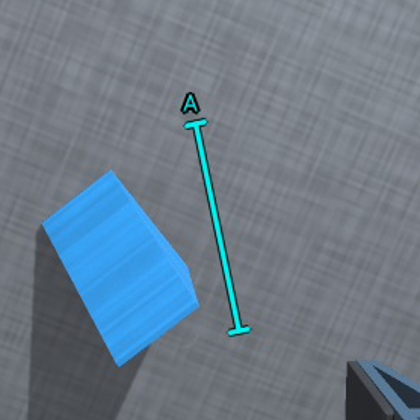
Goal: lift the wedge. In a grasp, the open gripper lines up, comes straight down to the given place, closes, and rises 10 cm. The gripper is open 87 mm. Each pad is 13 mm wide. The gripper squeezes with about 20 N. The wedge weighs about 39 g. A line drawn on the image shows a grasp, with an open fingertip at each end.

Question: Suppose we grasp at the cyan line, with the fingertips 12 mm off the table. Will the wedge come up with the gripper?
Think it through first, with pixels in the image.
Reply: Open fingertips: (195, 123) and (239, 330)
Way in: clear.
Between the pads: nothing. They close 8 mm to the side of it.
Answer: No
